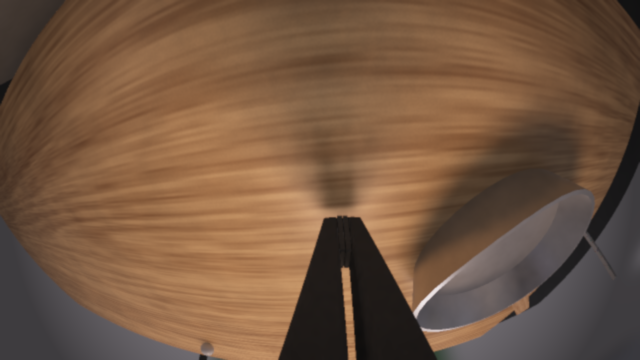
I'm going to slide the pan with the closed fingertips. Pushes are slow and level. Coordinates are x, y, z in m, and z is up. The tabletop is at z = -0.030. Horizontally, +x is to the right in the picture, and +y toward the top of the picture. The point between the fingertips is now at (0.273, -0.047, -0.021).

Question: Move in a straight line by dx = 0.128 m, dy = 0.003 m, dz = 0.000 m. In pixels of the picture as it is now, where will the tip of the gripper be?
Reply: (527, 208)

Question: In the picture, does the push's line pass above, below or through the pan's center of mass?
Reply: Above it

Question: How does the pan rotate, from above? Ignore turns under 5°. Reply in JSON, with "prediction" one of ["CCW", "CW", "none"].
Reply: {"prediction": "CW"}
